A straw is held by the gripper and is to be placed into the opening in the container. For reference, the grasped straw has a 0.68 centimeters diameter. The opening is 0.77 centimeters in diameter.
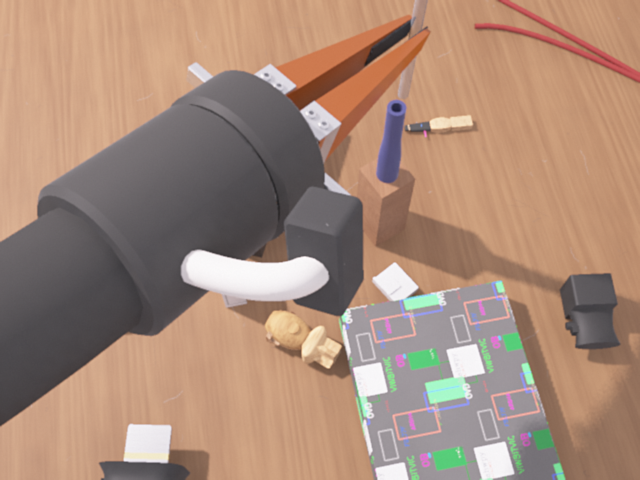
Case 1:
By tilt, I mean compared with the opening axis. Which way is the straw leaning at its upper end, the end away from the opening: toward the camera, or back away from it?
Back away from it
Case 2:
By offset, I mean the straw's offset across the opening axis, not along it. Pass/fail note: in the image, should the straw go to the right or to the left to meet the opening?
To the left
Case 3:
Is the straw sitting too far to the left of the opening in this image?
No
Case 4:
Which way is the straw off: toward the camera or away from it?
Away from the camera, 4.0 mm.
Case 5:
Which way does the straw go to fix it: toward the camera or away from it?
Toward the camera, 4.0 mm.
